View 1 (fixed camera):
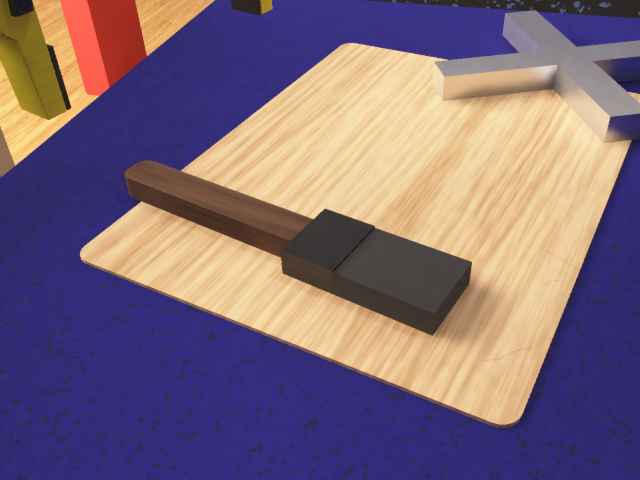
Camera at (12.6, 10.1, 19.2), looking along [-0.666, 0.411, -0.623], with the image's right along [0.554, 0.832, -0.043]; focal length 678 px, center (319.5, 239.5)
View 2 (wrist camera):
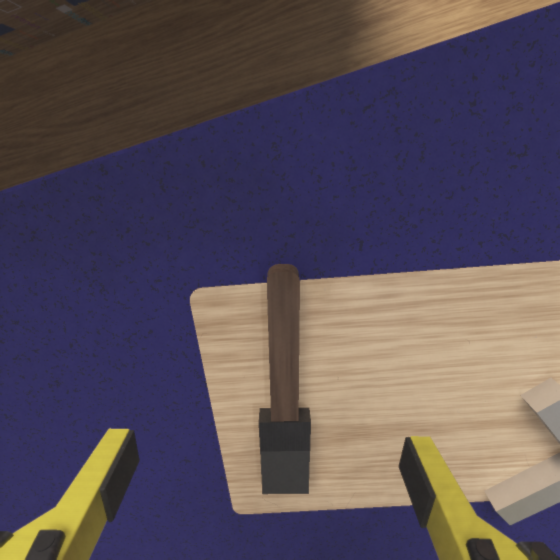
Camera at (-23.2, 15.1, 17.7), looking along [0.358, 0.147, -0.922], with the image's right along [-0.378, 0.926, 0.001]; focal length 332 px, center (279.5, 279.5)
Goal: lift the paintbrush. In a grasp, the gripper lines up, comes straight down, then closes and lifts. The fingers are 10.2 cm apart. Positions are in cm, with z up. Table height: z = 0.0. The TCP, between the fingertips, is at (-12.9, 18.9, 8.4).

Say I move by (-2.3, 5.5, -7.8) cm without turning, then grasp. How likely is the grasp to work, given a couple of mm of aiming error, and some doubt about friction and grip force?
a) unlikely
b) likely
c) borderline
a

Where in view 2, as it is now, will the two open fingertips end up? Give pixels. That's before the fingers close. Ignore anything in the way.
(288, 334) and (456, 339)

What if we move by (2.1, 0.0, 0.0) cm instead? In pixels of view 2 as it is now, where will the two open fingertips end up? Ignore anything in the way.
(126, 479) and (375, 484)

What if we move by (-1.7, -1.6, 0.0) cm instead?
(103, 400) and (386, 407)

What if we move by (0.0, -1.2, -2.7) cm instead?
(134, 387) and (358, 393)

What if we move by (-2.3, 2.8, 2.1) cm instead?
(217, 475) and (538, 482)
